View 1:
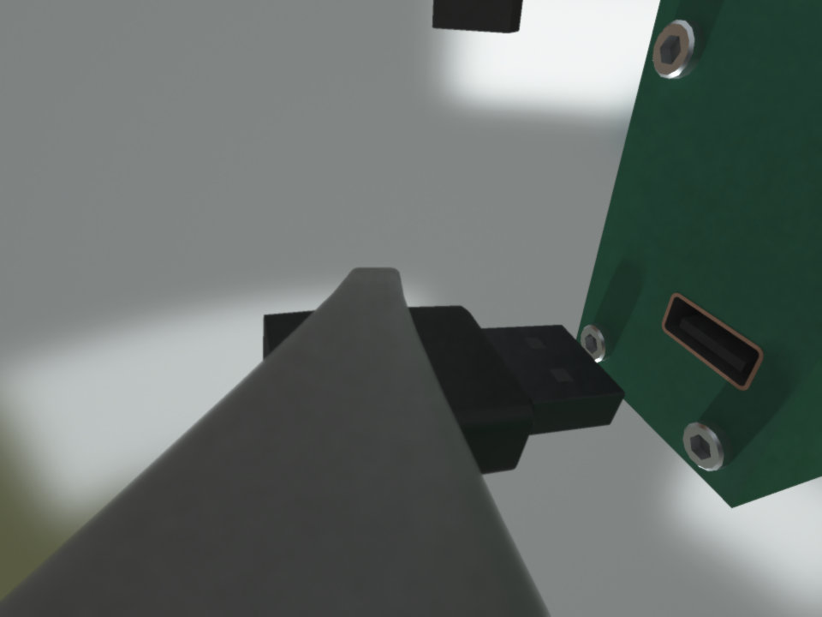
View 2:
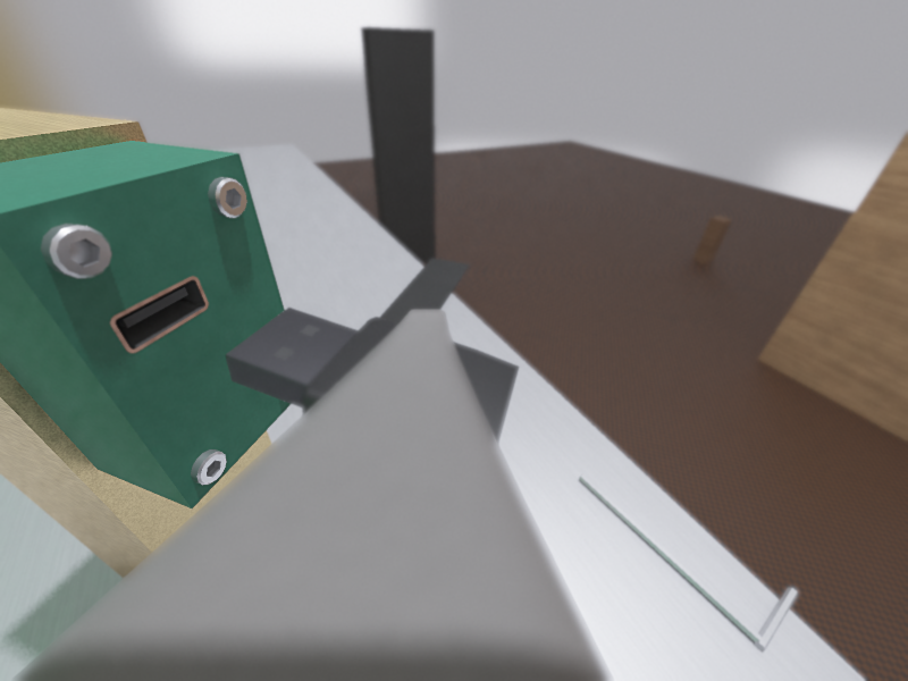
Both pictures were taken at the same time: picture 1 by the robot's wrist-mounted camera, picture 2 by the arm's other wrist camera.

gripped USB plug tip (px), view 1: (585, 371)
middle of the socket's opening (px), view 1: (707, 338)
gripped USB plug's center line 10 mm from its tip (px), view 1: (505, 378)
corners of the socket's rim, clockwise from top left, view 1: (675, 294), (761, 352), (743, 388), (663, 327)
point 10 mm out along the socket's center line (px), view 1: (639, 354)
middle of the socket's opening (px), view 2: (164, 312)
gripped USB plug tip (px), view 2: (261, 341)
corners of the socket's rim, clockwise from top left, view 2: (112, 320), (194, 278), (206, 306), (131, 351)
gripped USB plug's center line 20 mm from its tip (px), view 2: (399, 390)
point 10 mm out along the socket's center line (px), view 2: (219, 326)
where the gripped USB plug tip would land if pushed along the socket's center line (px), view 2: (160, 314)
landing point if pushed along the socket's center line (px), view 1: (712, 342)
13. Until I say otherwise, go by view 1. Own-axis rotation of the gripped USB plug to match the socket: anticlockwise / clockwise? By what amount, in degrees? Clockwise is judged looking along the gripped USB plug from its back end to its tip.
anticlockwise, 1 degree
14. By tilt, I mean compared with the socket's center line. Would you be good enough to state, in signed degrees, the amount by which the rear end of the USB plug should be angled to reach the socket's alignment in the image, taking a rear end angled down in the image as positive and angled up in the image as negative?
+7°
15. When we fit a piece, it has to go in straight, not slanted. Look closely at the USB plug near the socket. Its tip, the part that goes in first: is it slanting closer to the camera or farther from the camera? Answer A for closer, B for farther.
B
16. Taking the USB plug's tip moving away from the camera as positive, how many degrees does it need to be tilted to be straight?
-5°
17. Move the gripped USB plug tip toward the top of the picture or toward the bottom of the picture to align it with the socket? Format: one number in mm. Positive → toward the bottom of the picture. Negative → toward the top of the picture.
-0.5
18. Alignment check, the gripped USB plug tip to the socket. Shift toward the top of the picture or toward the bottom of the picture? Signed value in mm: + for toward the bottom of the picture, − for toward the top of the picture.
-0.5
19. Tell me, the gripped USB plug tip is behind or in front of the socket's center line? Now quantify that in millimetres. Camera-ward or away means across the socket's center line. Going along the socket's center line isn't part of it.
in front, 0.5 mm
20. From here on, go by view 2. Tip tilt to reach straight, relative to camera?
7° away from the camera.
